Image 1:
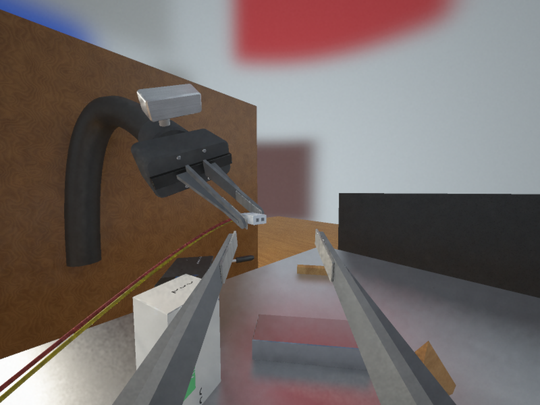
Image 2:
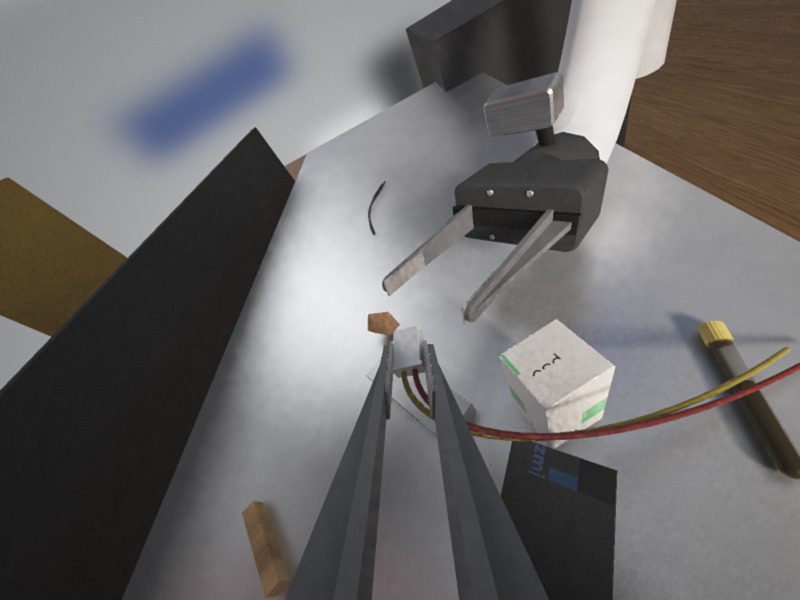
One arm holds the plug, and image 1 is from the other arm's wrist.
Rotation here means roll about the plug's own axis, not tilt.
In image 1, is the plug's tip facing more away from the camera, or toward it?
Toward
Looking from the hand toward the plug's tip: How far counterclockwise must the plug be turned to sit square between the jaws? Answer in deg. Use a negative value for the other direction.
-22
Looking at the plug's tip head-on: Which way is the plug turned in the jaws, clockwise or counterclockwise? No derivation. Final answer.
Clockwise
